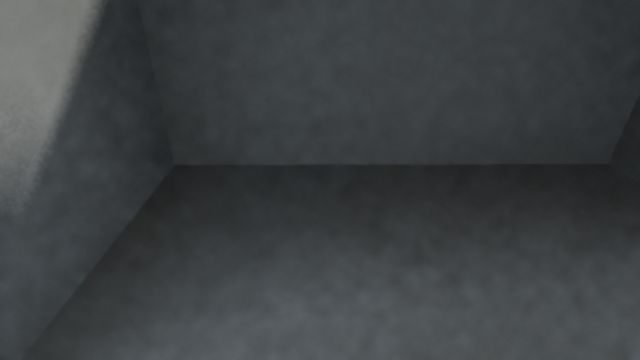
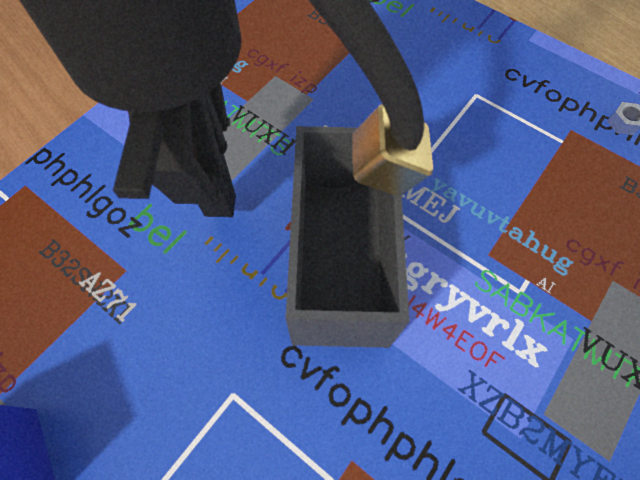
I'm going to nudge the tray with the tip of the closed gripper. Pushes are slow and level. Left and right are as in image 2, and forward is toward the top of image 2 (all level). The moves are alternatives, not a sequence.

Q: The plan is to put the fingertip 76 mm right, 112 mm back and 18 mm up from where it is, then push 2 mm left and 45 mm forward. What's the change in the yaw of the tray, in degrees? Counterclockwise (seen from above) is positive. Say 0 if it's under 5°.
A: 0

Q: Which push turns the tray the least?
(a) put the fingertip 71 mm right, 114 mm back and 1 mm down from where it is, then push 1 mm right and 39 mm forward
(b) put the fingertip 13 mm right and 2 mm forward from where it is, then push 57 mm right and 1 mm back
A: (a)

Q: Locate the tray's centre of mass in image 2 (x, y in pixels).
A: (343, 242)

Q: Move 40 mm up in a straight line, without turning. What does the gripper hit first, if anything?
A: Nothing

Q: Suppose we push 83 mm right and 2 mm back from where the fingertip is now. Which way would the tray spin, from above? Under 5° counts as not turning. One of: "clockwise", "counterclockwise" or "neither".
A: clockwise

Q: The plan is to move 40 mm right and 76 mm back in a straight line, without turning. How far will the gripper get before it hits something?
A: About 72 mm
